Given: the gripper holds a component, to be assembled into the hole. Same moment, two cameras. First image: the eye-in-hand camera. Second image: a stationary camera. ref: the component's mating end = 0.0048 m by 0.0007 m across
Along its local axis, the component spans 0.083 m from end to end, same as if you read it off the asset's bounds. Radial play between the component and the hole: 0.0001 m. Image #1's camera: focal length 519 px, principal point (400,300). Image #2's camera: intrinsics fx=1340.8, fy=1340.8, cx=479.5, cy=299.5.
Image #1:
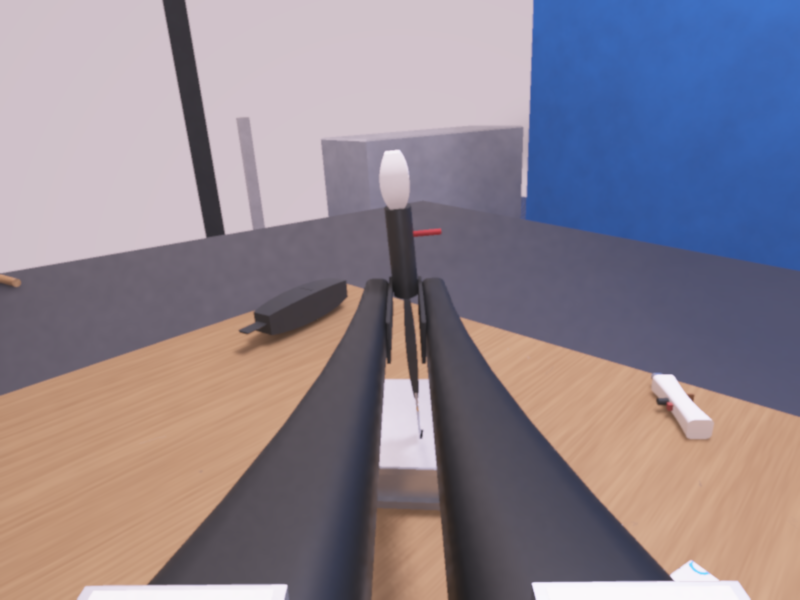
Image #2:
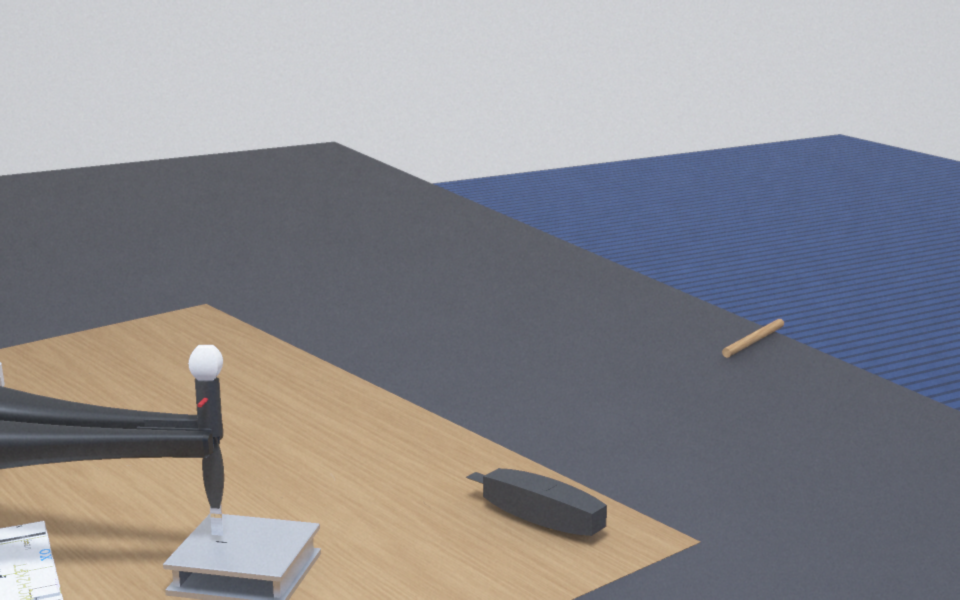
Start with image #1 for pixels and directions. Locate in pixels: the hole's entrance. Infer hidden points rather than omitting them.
(421,434)

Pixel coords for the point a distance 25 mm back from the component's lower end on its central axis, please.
(412,357)

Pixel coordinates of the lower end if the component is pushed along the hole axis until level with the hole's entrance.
(419,437)

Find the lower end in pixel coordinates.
(419,429)

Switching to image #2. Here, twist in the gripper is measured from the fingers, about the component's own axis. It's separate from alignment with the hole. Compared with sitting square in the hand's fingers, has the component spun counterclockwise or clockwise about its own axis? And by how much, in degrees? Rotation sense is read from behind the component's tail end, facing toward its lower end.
0°

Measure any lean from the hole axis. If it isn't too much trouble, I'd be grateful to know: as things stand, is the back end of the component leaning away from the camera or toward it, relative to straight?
Away

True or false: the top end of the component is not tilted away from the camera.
False

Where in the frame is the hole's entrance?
(221,542)

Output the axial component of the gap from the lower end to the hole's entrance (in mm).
3.1

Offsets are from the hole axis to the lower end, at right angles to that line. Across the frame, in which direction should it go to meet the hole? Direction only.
right

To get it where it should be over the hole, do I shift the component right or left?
right

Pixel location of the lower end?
(217,534)

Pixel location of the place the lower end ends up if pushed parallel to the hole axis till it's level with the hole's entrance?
(218,541)

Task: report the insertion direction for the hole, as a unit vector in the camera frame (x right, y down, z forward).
[0.01, 0.95, 0.30]

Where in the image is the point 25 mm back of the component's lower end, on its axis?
(213,479)

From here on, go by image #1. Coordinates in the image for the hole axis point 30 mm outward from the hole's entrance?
(417,348)

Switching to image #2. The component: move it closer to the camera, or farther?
Closer

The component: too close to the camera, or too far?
Too far
